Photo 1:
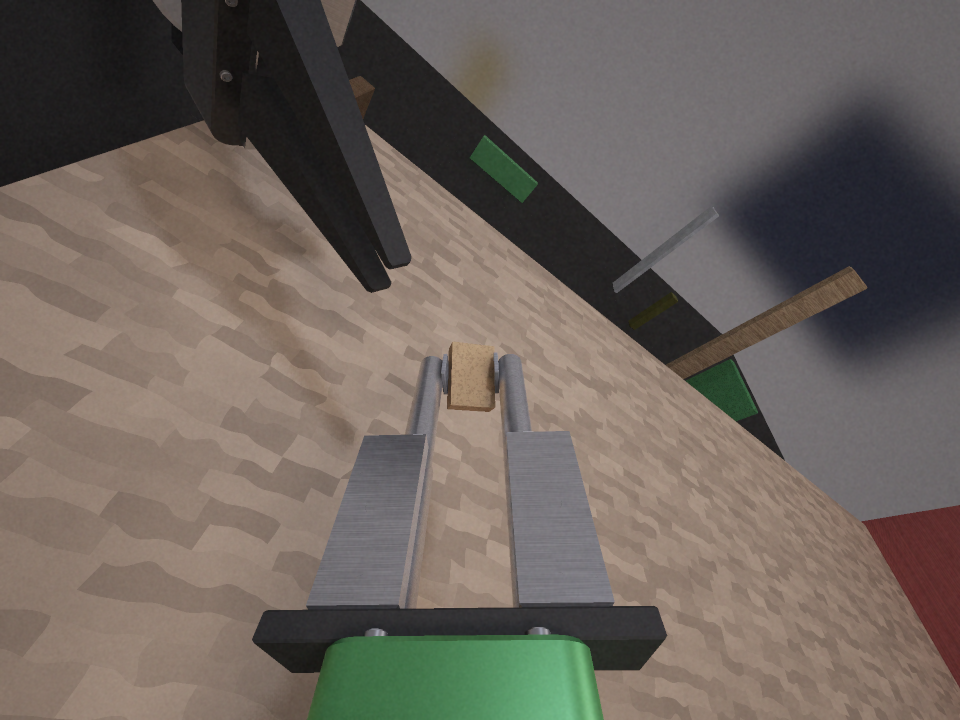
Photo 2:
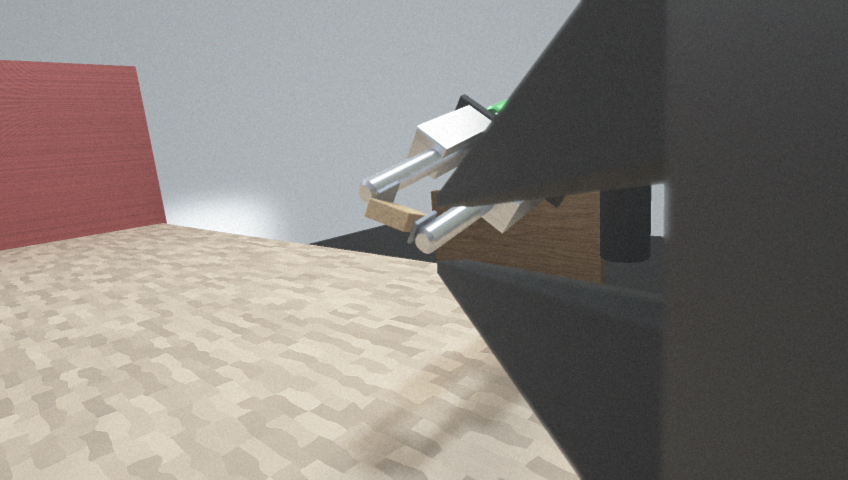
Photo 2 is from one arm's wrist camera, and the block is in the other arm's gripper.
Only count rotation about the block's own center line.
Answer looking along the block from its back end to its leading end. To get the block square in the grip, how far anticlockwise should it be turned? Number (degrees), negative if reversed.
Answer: 18.2
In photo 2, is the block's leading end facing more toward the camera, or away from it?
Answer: Toward
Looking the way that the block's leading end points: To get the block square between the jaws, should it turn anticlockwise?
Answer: Yes
